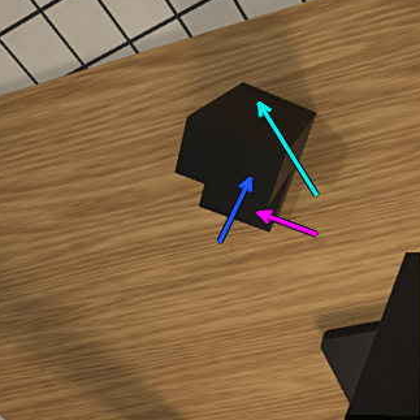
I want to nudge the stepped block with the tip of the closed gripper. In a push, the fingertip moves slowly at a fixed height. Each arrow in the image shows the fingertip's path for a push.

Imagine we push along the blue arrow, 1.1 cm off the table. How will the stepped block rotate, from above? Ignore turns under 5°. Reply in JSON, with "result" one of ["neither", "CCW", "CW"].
{"result": "neither"}
